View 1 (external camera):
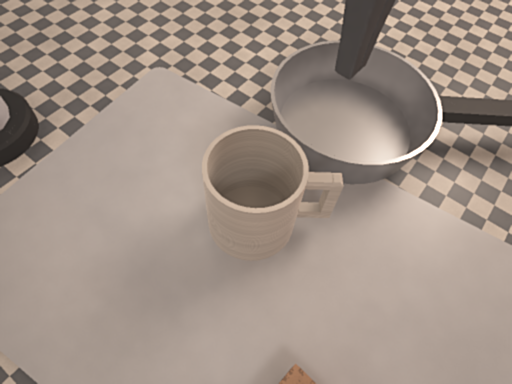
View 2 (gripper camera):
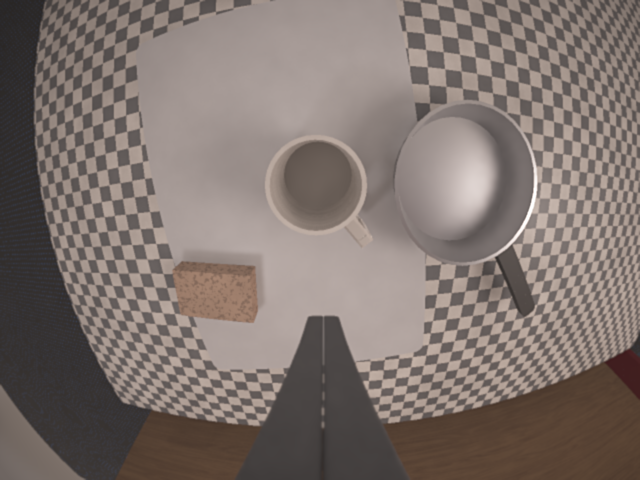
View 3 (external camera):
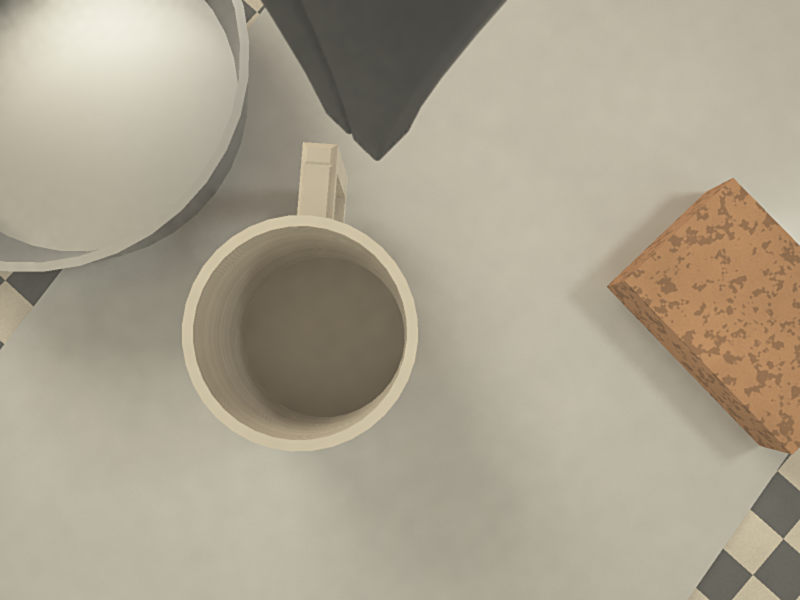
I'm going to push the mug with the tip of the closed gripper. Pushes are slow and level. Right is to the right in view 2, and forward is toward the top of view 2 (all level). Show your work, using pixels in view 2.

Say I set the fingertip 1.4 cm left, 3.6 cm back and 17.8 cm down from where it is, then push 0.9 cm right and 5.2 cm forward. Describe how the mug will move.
Center of mass: (321, 184)
Path: (310, 251) to (318, 202)
The line of the push goes through the center of mass.
That leaves almost no lever to turn it.
Answer: It slides along with almost no turn.
